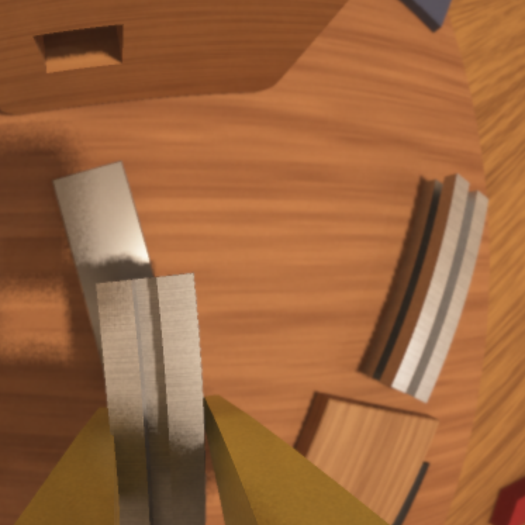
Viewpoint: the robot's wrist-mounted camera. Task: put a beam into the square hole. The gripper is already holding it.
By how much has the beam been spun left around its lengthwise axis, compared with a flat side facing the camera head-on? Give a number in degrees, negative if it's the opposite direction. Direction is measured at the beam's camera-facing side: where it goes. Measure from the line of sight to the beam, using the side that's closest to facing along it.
7
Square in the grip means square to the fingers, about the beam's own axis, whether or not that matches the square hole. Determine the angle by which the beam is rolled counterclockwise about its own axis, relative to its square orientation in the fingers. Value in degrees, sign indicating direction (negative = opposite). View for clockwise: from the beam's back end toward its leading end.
11
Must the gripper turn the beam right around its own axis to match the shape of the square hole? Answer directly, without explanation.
yes
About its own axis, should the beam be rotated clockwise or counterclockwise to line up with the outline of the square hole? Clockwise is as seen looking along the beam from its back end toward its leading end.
clockwise
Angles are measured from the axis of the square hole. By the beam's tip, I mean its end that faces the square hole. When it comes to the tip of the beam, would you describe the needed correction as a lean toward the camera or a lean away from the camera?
Toward
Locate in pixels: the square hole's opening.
(81, 50)
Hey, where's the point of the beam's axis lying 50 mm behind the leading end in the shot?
(164, 481)
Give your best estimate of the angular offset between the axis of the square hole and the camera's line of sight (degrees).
61°
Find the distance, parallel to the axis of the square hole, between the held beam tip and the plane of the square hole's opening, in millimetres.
57 mm
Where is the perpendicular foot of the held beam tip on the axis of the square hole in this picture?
(108, 282)
